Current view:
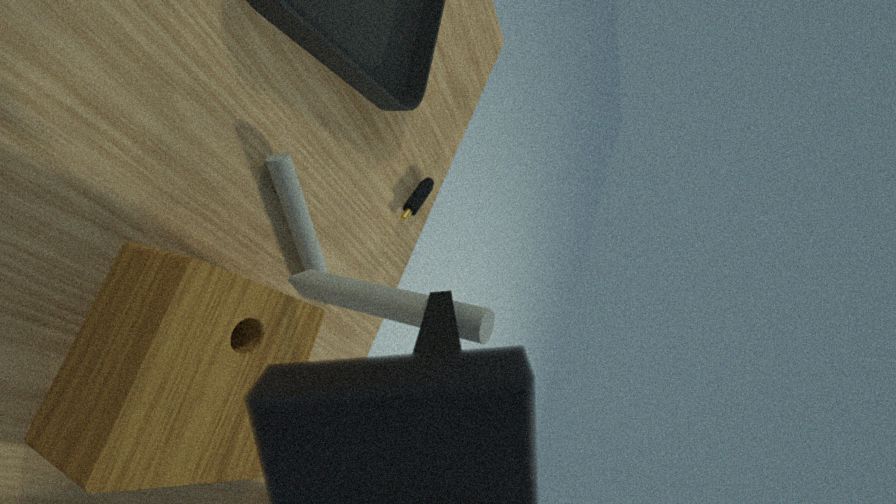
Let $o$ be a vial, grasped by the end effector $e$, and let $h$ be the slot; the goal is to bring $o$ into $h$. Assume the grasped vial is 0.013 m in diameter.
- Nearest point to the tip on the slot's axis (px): (247, 336)
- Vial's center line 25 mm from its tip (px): (331, 289)
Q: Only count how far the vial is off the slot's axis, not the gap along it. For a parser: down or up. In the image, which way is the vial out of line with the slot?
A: up
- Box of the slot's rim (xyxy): [231, 318, 262, 354]
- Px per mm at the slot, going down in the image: 2.4
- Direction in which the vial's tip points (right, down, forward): [-0.87, -0.15, 0.47]
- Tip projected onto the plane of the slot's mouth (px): (290, 279)
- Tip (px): (290, 279)
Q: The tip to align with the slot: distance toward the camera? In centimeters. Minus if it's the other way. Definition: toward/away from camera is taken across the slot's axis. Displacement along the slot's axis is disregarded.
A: +1.2
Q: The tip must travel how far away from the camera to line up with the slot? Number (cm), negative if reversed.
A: -1.2
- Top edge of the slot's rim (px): (254, 318)
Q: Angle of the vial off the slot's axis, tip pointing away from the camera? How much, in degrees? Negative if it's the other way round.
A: 0
